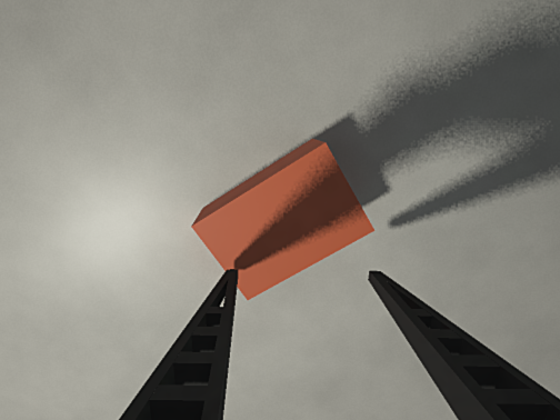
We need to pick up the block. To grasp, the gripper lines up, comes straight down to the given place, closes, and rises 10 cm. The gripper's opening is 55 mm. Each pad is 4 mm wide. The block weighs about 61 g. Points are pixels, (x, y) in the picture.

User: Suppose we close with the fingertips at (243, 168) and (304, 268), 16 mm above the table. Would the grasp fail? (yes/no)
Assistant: no
